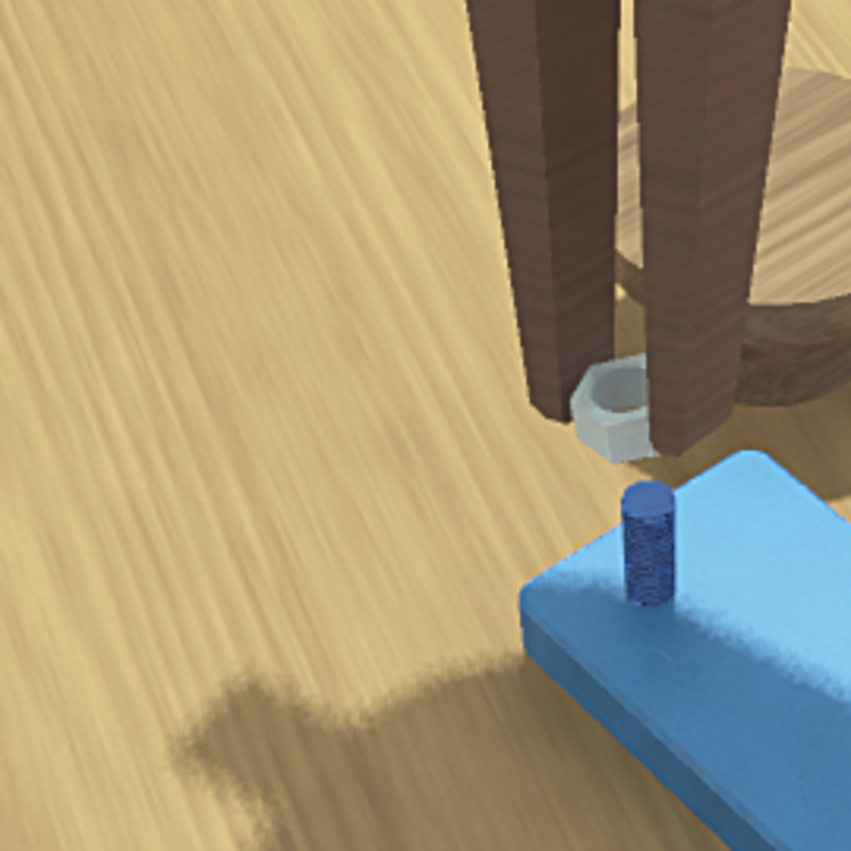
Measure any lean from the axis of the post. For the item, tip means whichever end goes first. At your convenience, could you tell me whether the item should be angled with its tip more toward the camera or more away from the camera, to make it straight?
Away

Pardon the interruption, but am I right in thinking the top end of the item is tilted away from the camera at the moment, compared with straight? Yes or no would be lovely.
Yes

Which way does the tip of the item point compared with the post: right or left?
Right

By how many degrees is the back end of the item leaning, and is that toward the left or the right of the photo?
7.2°, toward the left.

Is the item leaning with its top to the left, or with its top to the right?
Top to the left

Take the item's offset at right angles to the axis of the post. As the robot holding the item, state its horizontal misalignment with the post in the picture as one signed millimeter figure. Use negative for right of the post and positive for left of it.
+1.3 mm

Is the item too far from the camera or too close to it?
Too close to the camera, by 7.5 mm.
